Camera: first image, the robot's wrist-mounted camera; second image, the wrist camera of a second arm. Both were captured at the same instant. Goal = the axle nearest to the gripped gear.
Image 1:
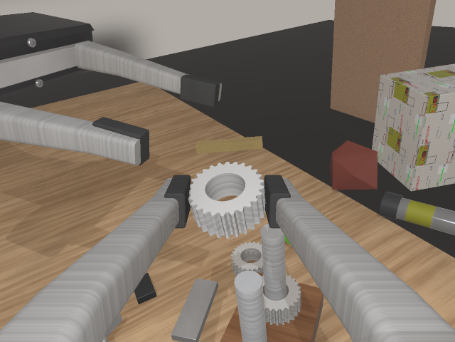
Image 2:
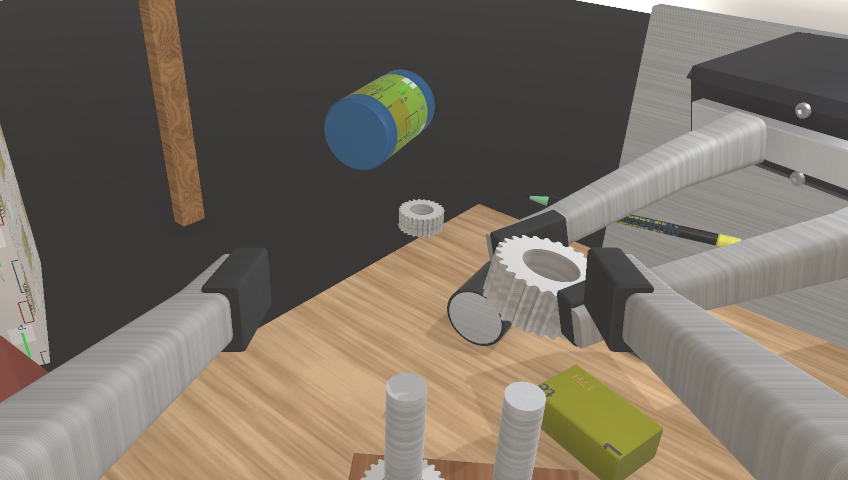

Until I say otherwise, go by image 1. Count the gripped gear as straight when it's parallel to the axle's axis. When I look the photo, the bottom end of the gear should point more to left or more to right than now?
left

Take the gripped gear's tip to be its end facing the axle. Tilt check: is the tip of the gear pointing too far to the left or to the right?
right

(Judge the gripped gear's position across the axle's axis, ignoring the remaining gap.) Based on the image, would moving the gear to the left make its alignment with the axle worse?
Yes

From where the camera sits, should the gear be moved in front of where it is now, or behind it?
in front

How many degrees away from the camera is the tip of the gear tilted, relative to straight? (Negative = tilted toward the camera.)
10°

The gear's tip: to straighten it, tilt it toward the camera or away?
Toward, by 10°.
